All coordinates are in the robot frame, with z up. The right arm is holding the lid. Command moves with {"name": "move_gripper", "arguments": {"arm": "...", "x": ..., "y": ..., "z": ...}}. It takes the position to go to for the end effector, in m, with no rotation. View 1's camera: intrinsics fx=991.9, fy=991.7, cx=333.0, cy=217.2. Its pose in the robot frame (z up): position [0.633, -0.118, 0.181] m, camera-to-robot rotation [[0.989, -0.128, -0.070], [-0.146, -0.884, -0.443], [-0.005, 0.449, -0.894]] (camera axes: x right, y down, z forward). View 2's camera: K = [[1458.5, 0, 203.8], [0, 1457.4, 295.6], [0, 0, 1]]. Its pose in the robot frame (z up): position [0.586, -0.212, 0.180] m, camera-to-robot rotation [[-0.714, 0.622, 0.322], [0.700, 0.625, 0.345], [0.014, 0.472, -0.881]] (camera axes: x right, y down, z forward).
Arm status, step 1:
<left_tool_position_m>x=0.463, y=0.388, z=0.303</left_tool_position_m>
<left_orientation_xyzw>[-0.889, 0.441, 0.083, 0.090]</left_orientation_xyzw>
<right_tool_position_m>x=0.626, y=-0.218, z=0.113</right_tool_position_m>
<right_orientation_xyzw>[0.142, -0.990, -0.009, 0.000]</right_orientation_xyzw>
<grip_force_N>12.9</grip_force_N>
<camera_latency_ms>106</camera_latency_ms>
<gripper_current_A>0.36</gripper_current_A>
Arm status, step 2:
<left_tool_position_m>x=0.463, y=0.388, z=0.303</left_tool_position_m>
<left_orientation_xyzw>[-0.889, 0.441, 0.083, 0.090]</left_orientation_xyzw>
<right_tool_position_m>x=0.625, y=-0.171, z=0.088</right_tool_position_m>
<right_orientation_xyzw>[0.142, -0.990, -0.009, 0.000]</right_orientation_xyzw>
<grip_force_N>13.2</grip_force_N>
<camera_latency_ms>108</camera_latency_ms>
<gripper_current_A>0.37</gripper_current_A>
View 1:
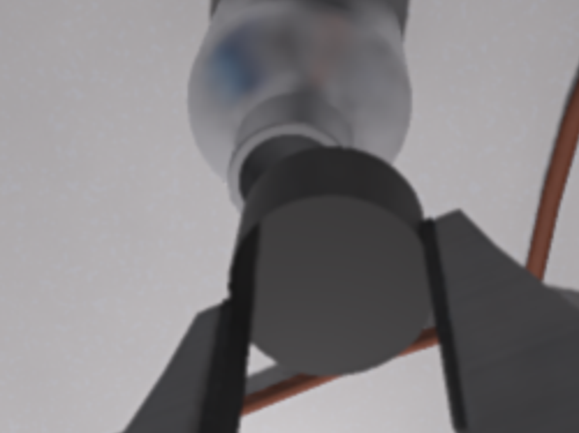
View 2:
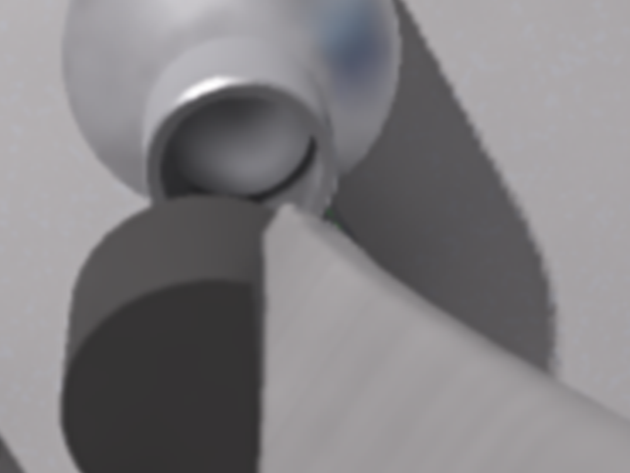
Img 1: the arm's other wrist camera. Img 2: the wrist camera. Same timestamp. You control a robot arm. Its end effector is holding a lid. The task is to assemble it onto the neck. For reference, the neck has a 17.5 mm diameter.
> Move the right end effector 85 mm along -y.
{"name": "move_gripper", "arguments": {"arm": "right", "x": 0.625, "y": -0.256, "z": 0.088}}

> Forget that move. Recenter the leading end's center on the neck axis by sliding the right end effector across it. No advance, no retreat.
{"name": "move_gripper", "arguments": {"arm": "right", "x": 0.619, "y": -0.172, "z": 0.088}}

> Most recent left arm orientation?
[-0.889, 0.441, 0.083, 0.090]

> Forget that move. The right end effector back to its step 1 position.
{"name": "move_gripper", "arguments": {"arm": "right", "x": 0.626, "y": -0.218, "z": 0.113}}
